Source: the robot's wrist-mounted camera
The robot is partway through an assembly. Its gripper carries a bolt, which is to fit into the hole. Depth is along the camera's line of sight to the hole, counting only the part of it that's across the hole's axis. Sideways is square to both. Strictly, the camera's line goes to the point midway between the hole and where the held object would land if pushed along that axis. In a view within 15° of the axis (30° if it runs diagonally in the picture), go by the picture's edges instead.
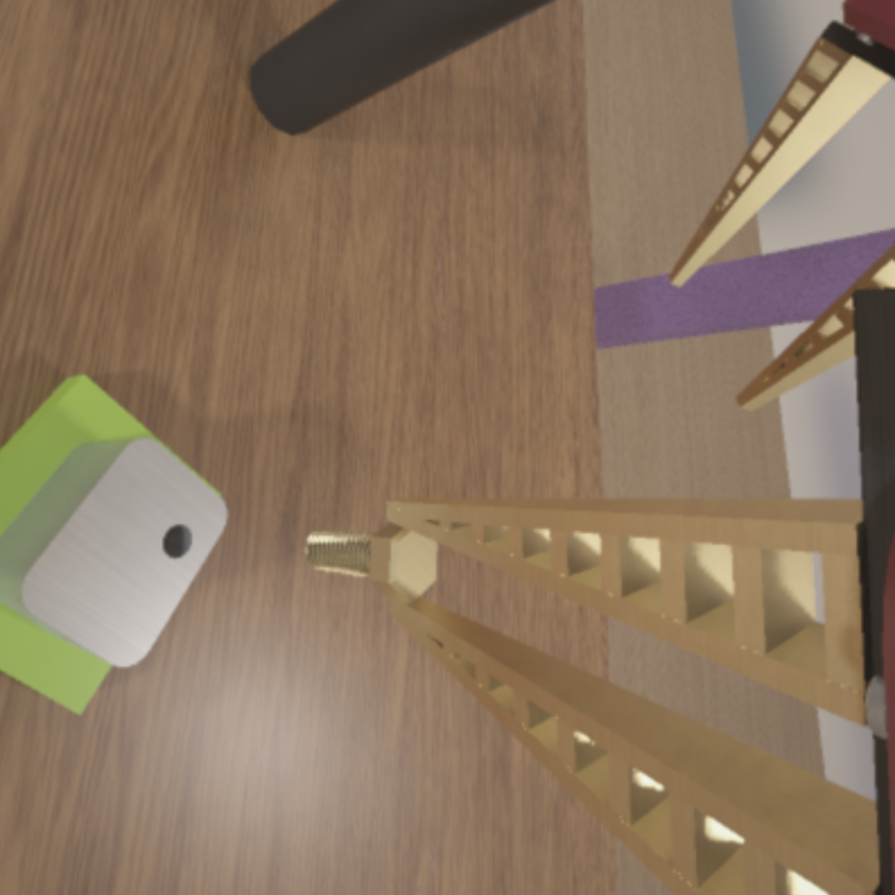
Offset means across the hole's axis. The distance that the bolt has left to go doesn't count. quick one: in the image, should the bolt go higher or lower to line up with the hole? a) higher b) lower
b

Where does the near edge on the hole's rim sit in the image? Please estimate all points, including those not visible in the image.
(163, 539)

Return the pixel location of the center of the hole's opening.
(177, 541)

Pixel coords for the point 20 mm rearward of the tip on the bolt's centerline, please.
(373, 555)

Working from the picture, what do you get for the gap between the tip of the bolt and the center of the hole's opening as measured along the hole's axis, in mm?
67.8 mm

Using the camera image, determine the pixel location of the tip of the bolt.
(318, 548)

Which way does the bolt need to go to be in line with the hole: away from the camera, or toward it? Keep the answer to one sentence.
It needs to go toward the camera.

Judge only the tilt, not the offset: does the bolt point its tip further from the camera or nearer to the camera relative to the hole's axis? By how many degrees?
further, 0.1°

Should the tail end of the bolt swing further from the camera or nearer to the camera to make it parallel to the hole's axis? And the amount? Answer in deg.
further, 0.1°

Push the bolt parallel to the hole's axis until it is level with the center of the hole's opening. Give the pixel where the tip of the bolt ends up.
(184, 529)

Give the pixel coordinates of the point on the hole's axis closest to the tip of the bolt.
(311, 562)

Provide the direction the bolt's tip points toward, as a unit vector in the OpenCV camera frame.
[-0.71, 0.16, 0.69]
